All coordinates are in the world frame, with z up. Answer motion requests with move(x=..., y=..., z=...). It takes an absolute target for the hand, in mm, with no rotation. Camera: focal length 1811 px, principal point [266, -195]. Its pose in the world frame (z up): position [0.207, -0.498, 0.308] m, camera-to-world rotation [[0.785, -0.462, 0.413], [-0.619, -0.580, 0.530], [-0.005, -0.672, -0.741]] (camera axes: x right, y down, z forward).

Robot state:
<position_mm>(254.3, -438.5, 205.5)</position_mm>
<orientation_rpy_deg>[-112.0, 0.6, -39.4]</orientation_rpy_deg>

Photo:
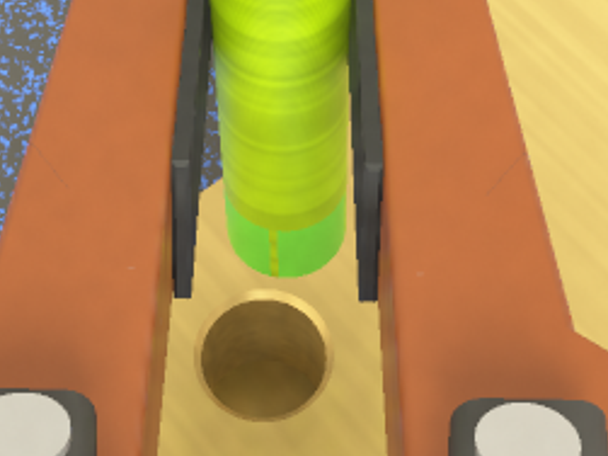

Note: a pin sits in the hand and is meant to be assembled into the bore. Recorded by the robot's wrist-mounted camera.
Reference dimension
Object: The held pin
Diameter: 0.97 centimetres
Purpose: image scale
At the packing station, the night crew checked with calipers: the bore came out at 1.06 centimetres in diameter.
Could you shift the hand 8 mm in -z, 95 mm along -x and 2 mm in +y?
move(x=159.3, y=-436.5, z=197.5)
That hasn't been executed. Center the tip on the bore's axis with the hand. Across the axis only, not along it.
move(x=249.6, y=-441.3, z=205.5)
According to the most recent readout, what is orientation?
[-112.0, 0.6, -39.4]
